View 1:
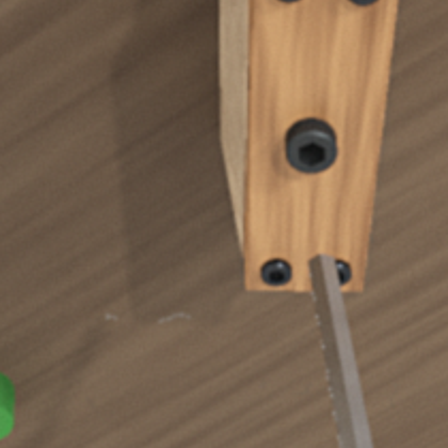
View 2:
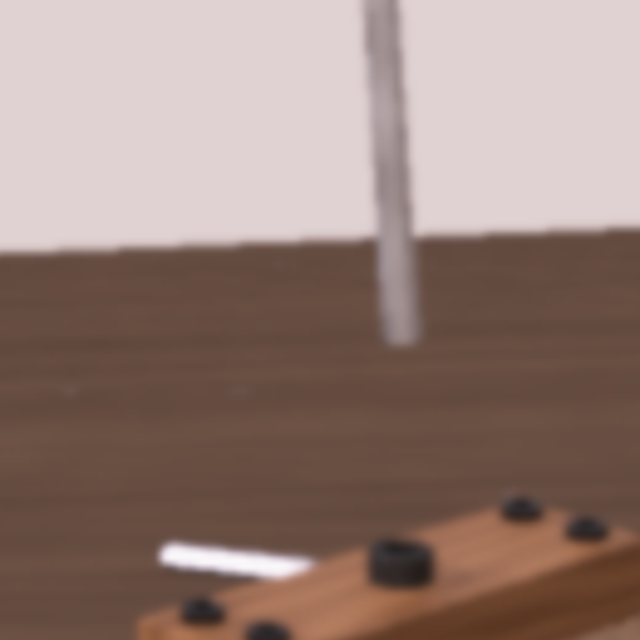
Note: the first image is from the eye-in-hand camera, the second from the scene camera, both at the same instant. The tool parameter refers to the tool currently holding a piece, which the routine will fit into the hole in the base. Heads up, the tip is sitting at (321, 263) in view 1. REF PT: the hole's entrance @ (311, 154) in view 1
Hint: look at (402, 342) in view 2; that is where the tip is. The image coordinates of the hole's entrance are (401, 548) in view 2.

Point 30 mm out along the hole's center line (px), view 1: (322, 281)
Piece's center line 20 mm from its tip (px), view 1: (339, 360)
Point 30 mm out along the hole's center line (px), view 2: (403, 312)
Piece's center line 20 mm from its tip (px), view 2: (392, 182)
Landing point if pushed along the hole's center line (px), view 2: (400, 548)
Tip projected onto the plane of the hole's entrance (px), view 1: (311, 154)
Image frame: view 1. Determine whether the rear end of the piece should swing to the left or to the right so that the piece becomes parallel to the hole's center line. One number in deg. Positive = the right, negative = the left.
-4
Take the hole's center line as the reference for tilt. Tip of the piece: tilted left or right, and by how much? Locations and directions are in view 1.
Left by 4°
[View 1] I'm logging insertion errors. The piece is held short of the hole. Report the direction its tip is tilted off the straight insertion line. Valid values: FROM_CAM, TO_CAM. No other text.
FROM_CAM
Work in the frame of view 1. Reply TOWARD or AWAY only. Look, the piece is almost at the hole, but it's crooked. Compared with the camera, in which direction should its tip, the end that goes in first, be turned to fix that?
TOWARD
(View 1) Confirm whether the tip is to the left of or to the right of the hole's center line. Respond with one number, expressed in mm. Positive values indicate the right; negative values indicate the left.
0.0
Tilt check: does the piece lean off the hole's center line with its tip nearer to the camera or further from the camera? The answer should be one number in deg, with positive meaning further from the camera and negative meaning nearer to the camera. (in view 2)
-1
